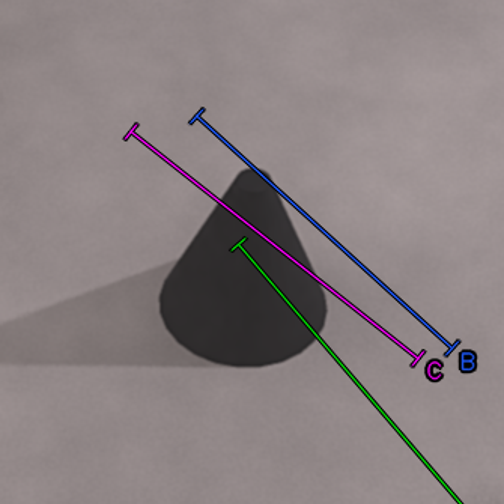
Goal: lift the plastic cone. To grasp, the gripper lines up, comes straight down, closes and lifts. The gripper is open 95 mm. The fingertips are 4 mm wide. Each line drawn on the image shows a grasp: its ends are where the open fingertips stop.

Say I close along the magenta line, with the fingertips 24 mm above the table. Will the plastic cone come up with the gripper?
Yes
